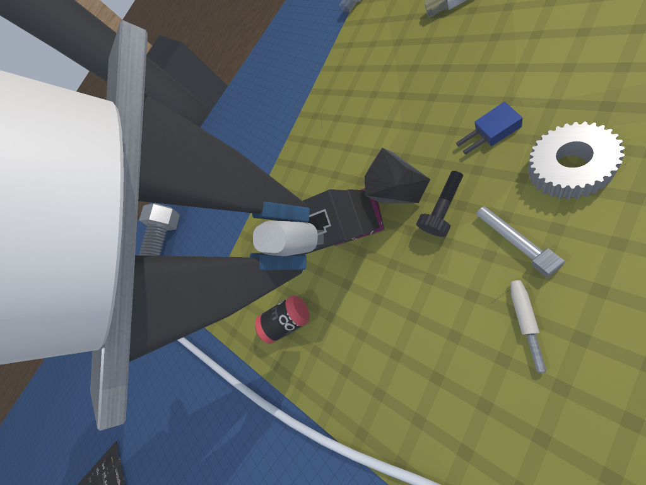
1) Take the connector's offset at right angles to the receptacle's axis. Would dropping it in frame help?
No

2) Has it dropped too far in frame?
Yes

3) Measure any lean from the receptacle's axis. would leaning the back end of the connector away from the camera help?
yes

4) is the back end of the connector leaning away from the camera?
no

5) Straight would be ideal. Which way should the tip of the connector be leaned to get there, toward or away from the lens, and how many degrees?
Toward the lens, 5°

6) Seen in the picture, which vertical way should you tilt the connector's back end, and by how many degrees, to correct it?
Down, 5°

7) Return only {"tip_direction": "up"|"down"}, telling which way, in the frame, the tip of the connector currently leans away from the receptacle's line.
{"tip_direction": "down"}

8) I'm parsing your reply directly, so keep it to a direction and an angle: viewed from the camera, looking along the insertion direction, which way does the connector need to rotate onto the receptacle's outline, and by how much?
counterclockwise 20°
